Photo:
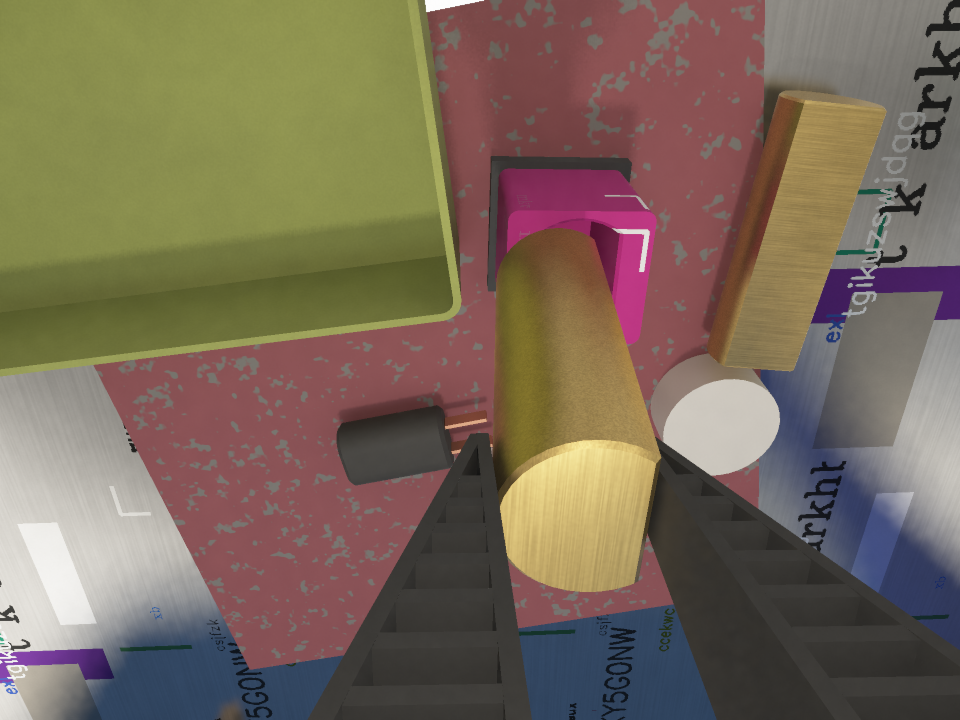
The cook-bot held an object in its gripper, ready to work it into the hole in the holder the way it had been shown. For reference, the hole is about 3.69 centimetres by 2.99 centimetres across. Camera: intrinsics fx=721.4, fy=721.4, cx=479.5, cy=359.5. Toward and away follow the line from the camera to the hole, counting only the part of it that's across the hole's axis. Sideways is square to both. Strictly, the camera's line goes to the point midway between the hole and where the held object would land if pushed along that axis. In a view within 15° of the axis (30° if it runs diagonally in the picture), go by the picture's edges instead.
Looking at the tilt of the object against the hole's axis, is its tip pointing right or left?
right

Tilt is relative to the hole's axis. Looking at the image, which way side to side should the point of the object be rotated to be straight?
Left

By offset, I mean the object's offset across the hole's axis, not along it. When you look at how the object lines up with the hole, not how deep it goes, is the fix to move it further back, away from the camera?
Yes

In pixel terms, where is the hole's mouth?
(577, 280)

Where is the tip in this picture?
(555, 283)

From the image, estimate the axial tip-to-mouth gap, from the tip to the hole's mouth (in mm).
17.8

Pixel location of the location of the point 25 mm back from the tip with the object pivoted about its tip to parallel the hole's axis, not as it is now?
(568, 323)

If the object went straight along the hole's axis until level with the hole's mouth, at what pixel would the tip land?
(547, 259)
